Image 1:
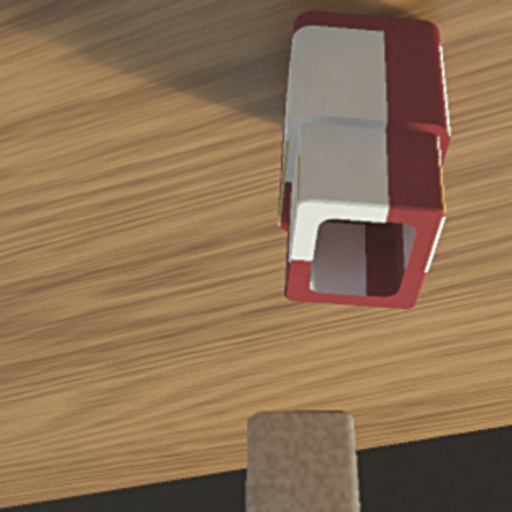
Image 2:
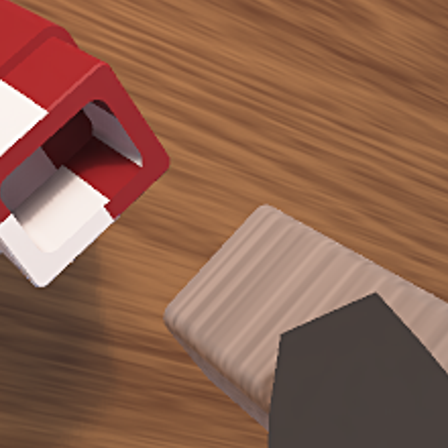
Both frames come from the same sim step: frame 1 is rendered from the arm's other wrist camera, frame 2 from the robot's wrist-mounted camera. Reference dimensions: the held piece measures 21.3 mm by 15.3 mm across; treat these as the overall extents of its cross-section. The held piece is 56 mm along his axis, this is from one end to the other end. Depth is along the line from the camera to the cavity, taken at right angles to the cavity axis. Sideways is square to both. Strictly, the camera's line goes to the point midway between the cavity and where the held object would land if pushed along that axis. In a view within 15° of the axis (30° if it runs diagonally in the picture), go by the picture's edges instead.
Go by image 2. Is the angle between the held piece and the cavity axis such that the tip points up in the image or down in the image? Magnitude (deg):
1 degree down
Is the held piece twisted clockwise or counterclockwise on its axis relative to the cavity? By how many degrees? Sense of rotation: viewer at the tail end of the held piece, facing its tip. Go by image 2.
3 degrees counterclockwise
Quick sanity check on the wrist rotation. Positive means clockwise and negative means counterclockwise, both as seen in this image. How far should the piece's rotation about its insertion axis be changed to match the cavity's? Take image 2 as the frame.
3°
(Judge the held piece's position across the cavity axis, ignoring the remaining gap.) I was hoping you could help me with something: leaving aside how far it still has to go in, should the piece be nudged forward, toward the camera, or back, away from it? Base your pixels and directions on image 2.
forward
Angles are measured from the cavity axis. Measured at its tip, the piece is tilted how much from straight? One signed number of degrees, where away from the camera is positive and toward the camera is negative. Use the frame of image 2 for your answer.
+3°
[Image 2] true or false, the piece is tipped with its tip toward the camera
false
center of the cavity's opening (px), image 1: (360, 259)
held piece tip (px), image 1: (298, 439)
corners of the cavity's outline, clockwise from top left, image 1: (319, 216), (419, 224), (397, 298), (306, 291)
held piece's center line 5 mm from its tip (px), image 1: (299, 472)
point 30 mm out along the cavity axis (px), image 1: (362, 428)
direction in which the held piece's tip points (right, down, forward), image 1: [-0.03, -0.74, 0.67]
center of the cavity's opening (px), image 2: (72, 176)
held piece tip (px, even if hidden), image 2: (238, 290)
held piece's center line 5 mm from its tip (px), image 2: (262, 307)
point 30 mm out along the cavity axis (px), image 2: (184, 261)
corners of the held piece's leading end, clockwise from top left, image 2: (261, 204), (310, 270), (214, 377), (161, 313)
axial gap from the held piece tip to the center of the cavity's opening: 30.7 mm
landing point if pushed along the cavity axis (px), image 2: (117, 200)
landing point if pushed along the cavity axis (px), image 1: (304, 267)
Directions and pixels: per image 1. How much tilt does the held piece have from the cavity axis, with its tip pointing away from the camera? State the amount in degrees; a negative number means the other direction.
-1
